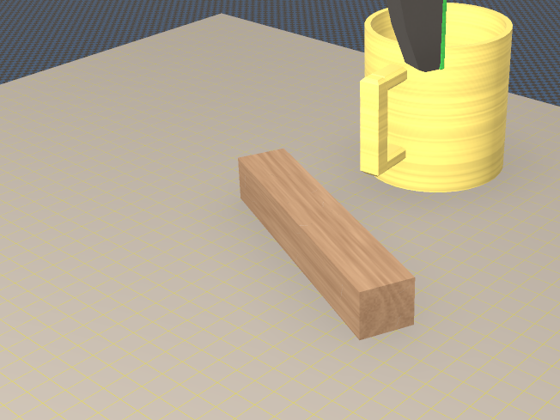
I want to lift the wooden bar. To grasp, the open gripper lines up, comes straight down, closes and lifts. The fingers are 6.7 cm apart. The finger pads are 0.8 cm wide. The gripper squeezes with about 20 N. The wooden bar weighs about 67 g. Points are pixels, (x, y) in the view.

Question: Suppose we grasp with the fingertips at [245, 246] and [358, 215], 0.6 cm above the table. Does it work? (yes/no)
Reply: yes
